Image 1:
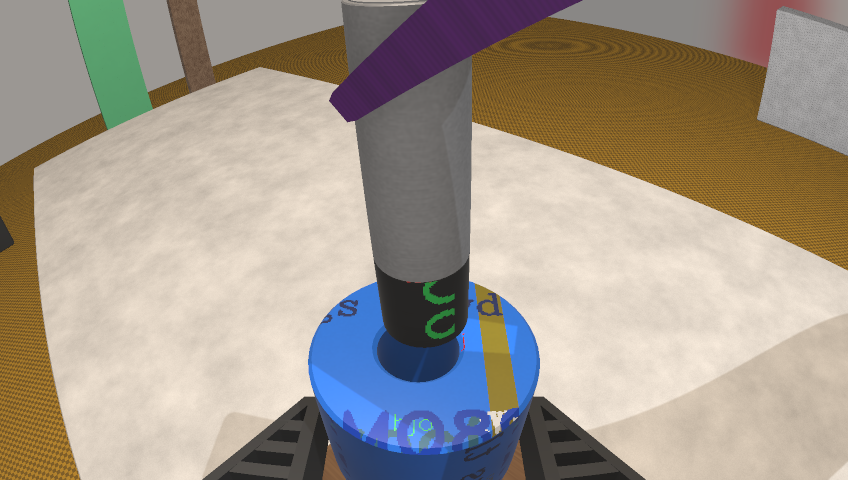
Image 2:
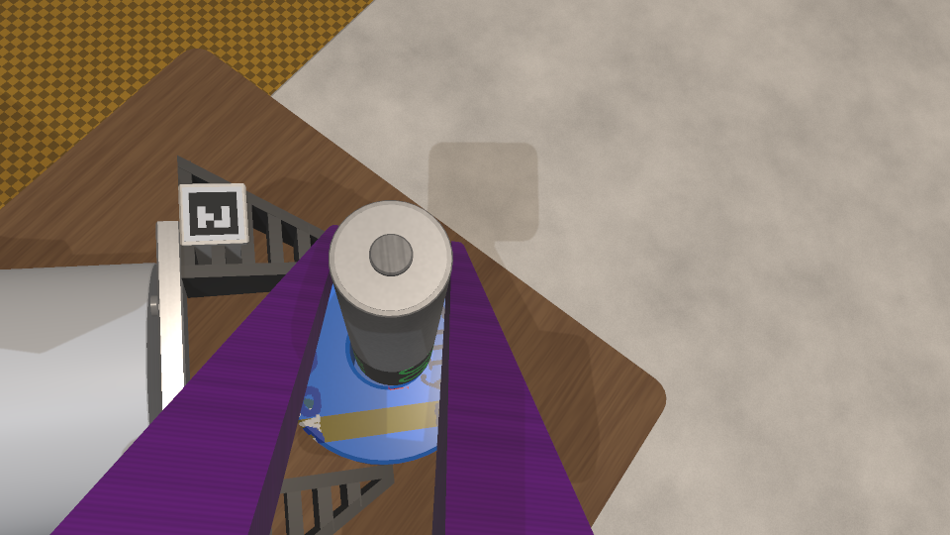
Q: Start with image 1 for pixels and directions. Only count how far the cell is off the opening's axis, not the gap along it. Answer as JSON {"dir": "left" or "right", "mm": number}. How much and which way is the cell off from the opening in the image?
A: {"dir": "right", "mm": 1.6}
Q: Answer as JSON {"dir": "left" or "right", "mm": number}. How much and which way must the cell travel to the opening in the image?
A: {"dir": "left", "mm": 1.6}
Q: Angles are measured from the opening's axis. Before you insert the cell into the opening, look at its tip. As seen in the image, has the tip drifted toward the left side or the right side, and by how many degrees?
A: The right side, 3 degrees
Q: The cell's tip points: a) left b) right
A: b
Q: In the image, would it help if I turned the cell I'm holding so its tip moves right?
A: No
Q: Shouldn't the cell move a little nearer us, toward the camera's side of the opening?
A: Yes
